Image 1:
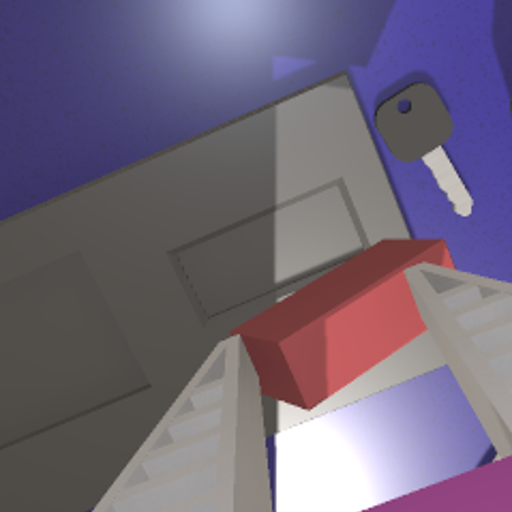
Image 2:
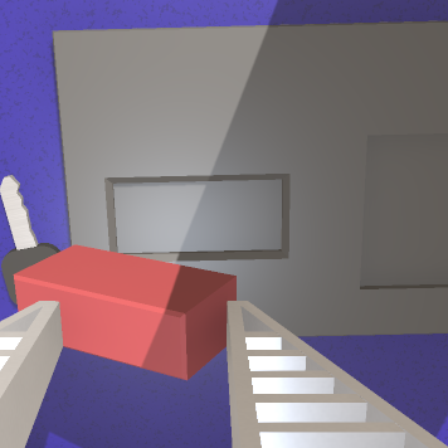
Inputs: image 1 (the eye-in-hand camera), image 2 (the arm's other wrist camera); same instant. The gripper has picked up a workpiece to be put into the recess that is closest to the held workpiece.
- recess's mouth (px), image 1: [271, 255]
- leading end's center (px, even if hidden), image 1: [321, 312]
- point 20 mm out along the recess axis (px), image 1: [274, 278]
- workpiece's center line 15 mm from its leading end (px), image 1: [361, 318]
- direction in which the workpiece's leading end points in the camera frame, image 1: [-0.48, -0.02, 0.88]
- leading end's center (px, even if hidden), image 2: [154, 288]
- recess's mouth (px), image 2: [198, 219]
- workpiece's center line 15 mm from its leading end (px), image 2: [114, 313]
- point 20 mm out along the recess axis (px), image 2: [197, 237]
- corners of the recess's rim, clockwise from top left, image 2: [111, 184], [283, 180], [282, 252], [116, 256]
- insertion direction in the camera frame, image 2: [0.00, -0.35, 0.94]
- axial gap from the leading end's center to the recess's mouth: 56.7 mm
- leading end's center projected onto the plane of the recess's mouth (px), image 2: [166, 224]
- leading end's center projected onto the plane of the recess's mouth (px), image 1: [300, 238]
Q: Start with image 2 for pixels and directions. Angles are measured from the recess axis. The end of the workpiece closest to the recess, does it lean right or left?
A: It leans right.
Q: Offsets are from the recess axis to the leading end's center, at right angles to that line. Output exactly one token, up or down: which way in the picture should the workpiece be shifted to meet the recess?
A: up
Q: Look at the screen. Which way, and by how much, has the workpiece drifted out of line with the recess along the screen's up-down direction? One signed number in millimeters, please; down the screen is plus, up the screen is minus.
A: +1.5 mm
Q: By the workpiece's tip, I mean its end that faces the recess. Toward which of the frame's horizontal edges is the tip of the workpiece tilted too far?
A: Toward the top edge
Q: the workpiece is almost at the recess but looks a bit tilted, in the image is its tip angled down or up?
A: its tip is angled up.
